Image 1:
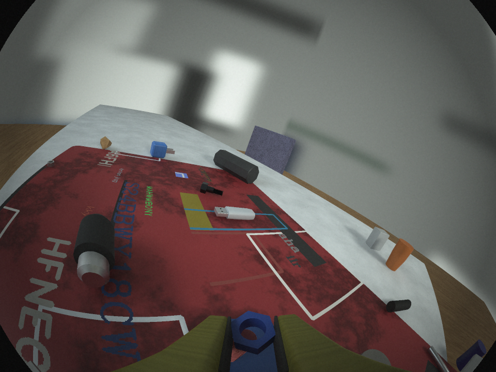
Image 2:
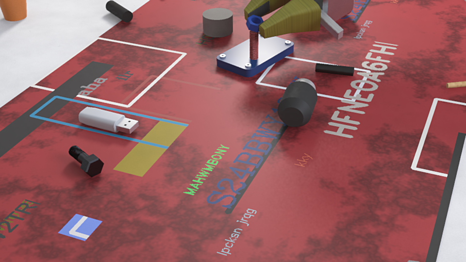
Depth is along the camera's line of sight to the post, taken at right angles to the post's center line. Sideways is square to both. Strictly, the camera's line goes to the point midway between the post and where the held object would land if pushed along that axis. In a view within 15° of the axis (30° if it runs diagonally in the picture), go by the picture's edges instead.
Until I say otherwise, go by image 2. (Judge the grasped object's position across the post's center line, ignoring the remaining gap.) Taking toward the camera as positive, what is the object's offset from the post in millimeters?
-1 mm

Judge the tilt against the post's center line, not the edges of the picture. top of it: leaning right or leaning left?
right

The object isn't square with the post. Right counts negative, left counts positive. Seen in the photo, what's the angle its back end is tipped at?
-13°

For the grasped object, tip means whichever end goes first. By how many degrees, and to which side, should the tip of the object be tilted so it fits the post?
13° to the right

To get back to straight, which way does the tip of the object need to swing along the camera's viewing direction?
Toward the camera
